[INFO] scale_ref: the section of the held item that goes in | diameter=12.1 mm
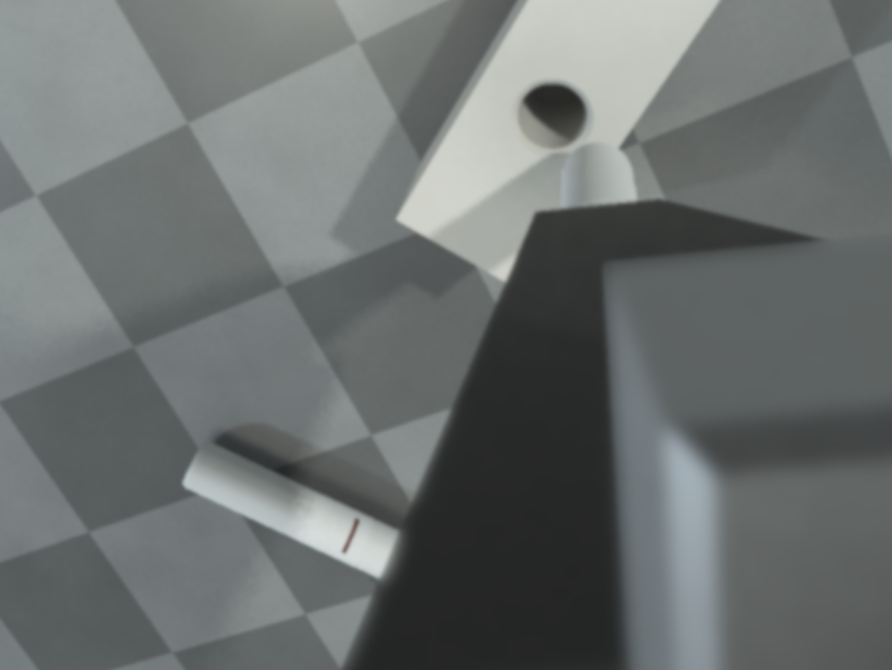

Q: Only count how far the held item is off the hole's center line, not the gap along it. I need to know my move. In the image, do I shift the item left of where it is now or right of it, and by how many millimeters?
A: Left of it, 8 mm

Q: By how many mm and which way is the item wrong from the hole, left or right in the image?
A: 8 mm right

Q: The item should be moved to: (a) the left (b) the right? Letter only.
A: a

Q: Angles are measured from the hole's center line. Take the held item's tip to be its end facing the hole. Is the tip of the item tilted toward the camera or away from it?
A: away

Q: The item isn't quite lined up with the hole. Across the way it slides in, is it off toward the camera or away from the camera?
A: away

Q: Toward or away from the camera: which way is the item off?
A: Away from the camera
